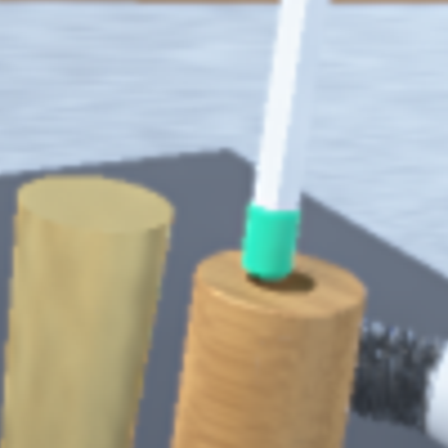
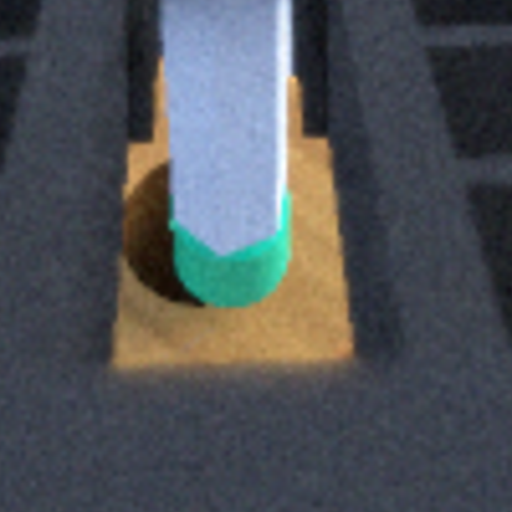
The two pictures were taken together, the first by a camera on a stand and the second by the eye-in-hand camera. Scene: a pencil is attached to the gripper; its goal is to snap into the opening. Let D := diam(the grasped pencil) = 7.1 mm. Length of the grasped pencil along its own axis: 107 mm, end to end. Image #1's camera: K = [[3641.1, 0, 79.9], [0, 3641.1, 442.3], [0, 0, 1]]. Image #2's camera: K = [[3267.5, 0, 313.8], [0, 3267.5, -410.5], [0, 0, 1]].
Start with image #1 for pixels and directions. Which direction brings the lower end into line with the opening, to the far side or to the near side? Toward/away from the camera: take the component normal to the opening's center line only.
Near side
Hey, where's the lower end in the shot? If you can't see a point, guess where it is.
(265, 273)
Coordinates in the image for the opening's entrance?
(281, 280)
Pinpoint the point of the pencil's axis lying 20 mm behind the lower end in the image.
(285, 138)
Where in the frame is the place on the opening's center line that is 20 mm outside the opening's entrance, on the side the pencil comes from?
(301, 145)
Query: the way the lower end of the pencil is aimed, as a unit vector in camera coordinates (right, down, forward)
[-0.11, 0.91, 0.40]
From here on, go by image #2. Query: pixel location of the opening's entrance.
(199, 229)
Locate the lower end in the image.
(231, 257)
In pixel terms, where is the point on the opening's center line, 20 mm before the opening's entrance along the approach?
(194, 112)
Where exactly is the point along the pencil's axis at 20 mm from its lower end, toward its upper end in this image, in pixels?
(229, 143)
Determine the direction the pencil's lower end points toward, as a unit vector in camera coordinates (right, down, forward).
[-0.01, 0.51, 0.86]
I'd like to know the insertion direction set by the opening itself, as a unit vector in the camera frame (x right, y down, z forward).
[-0.01, 0.51, 0.86]
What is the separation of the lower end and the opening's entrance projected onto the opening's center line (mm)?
0
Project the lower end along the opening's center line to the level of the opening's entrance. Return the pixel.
(231, 258)
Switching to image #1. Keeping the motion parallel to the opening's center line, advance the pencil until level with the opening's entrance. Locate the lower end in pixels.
(265, 274)
